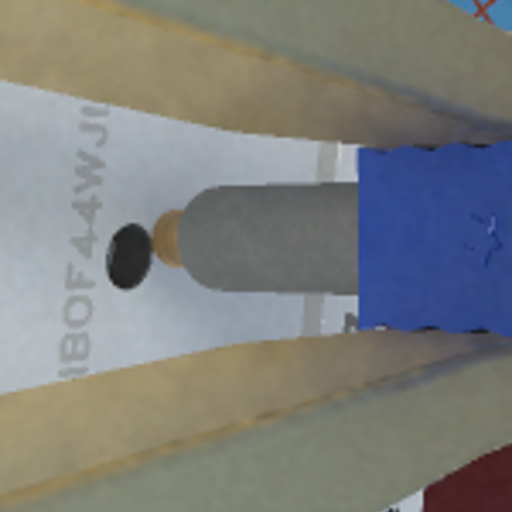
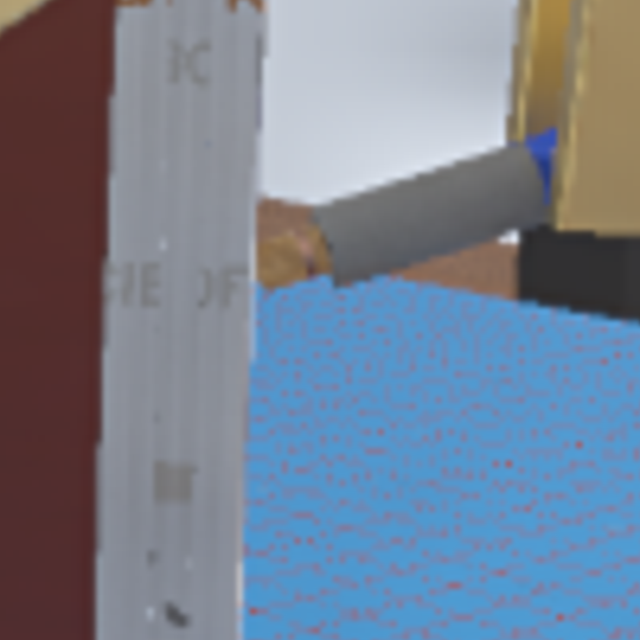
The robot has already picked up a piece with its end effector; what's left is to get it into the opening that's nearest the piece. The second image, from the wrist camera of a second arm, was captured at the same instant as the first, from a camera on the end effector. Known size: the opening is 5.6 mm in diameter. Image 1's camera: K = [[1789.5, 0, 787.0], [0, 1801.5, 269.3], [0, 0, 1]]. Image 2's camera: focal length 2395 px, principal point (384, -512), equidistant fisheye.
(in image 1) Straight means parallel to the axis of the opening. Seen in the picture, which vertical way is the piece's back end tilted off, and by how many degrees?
Up, 5.0°

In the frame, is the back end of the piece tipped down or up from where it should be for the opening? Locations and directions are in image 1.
up

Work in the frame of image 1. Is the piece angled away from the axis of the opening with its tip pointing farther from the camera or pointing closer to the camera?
farther

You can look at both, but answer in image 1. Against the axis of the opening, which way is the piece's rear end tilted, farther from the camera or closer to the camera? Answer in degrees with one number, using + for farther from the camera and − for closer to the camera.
-19.3

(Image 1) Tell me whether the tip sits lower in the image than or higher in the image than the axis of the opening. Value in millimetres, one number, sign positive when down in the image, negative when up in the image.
-2.3

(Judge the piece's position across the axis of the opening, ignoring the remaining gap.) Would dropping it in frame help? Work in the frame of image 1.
Yes

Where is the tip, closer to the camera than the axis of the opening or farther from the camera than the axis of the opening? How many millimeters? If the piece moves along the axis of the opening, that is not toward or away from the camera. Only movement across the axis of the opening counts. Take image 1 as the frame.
farther, 3.5 mm

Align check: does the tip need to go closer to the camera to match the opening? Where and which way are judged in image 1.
yes
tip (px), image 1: (175, 238)
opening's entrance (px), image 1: (129, 256)
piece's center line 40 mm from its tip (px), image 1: (465, 238)
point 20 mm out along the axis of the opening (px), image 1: (315, 288)
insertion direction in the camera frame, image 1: [-0.93, -0.14, 0.34]
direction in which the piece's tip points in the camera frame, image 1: [-0.78, -0.01, 0.62]
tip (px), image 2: (256, 269)
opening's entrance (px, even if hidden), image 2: (240, 236)
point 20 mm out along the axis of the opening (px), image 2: (431, 243)
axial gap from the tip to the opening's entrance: 1.8 mm
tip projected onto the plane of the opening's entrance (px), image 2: (238, 268)
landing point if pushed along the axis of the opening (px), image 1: (159, 236)
